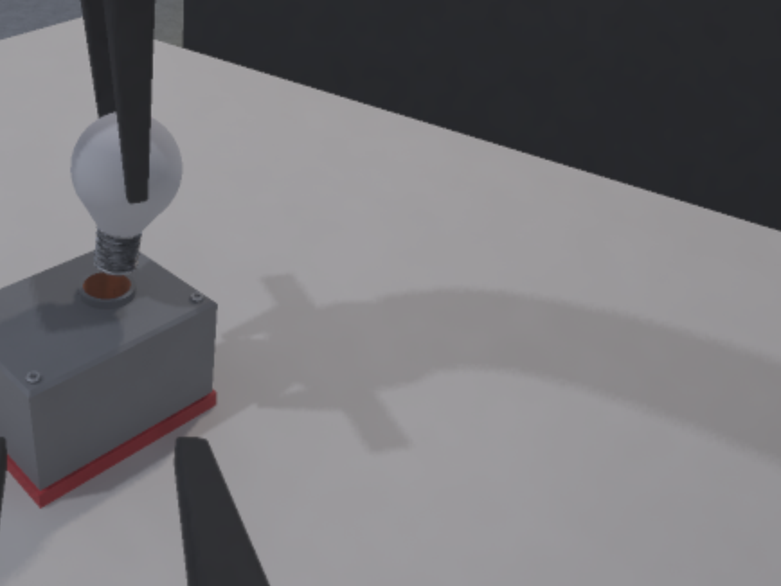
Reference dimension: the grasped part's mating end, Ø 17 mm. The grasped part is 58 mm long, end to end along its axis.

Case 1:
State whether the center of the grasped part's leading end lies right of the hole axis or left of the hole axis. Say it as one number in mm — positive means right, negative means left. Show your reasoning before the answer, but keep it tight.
Lower end at [115, 264], hole at [106, 285]
Gap along the axis ≈ 7.8 mm
Pushed straight in, it lands at [116, 281]
Its miss has a component of 9.2 px right
Scale that way ≈ 2.65 px/mm
Offset = 9.2 / 2.65 = 3.5 mm
Final answer: 3.5
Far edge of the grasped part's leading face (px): [115, 253]
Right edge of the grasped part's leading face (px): [136, 265]
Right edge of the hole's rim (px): [131, 284]
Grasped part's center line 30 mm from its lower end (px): [123, 192]
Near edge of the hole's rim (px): [107, 299]
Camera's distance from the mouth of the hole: 29.5 cm
